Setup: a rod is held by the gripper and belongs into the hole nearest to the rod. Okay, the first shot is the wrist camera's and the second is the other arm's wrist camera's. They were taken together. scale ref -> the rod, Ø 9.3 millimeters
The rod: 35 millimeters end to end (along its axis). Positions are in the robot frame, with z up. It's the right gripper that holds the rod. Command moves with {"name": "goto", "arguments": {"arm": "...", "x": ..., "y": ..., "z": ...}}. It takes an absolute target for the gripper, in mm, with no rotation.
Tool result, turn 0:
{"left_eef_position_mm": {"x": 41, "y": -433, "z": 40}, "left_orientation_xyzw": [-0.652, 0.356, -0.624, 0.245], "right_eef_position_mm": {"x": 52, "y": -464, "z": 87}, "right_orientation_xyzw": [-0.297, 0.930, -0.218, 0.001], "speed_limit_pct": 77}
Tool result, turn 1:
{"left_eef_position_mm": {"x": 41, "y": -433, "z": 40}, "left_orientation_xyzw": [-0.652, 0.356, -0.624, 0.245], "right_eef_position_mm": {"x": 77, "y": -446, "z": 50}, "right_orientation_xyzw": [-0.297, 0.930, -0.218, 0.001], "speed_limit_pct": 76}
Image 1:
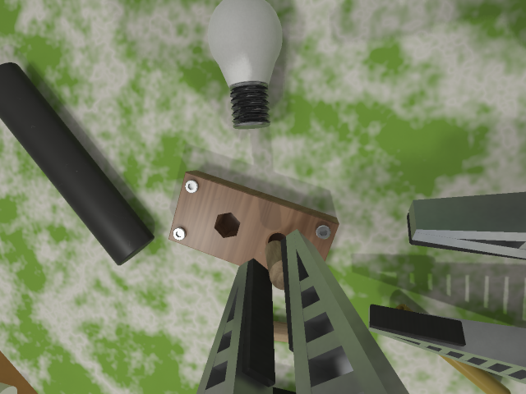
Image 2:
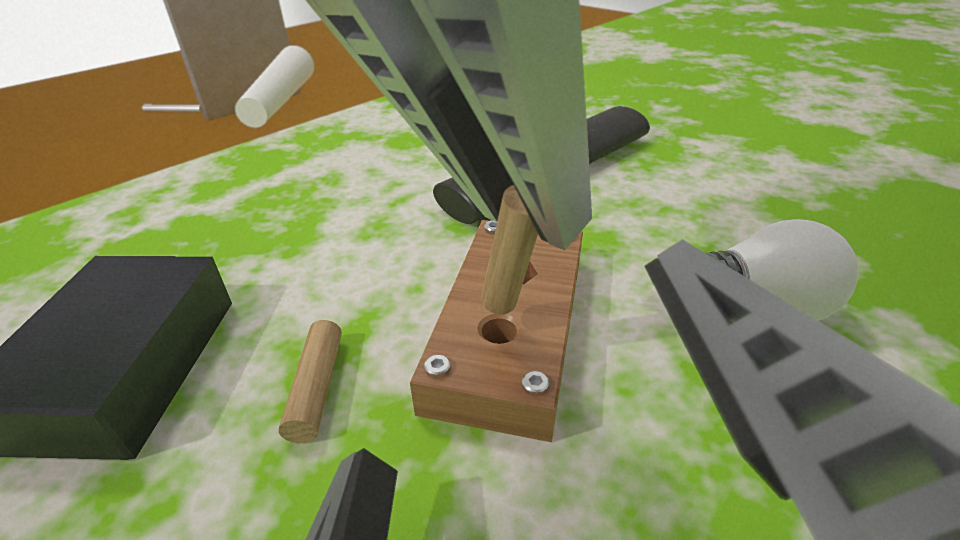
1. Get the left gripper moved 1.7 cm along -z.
{"name": "goto", "arguments": {"arm": "left", "x": 41, "y": -433, "z": 23}}
